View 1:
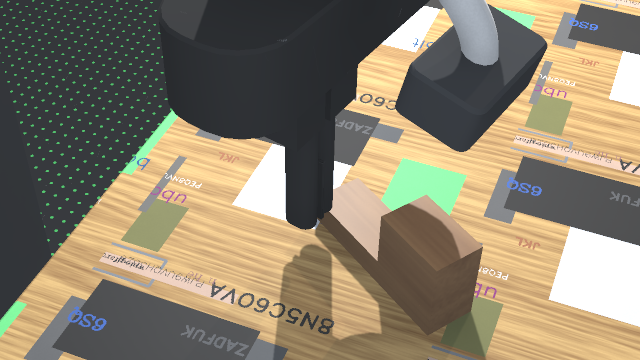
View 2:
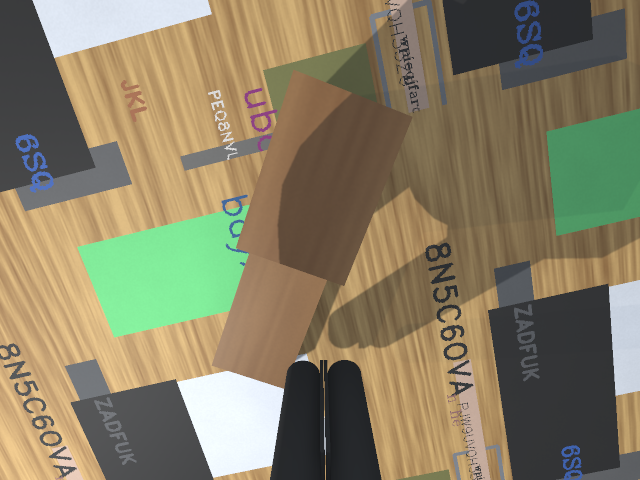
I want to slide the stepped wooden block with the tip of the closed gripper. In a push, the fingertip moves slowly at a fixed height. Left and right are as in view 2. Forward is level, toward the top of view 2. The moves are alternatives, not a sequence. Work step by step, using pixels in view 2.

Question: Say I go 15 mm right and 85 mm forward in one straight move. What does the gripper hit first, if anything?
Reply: Path of the gripper's tip: [323, 381] to [378, 109]
Height above the table: 18 mm to 18 mm
After 36 mm, a finger hits the stepped wooden block at [344, 285].
Answer: The stepped wooden block

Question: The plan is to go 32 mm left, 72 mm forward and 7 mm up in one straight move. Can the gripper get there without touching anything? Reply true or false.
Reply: Path of the gripper's tip: [323, 381] to [202, 155]
Height above the table: 18 mm to 26 mm
After 45 mm, a finger hits the stepped wooden block at [281, 262].
Answer: false

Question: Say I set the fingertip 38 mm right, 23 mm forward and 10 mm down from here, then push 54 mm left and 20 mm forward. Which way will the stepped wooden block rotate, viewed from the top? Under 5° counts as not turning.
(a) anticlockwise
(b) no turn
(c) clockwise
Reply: Center of mass: [304, 222]
Path: [436, 302] to [277, 246]
Looking along the push, its line passes 12 mm left of the center of mass.
Pushing on the left turns it clockwise.
Answer: c

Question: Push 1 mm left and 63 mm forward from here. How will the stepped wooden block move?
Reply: Center of mass: [304, 222]
Path: [323, 381] to [320, 187]
Looking along the push, its line passes 5 mm right of the center of mass.
Pushing on the right turns it counterclockwise.
Answer: It slides, and turns counterclockwise by about 20° (seen from above).

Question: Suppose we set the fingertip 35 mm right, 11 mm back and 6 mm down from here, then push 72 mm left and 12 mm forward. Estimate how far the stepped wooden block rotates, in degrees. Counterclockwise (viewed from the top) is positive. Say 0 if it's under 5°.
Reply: Center of mass: [304, 222]
Path: [423, 397] to [217, 366]
Looking along the push, its line passes 56 mm left of the center of mass.
Pushing on the left turns it clockwise.
Answer: -29
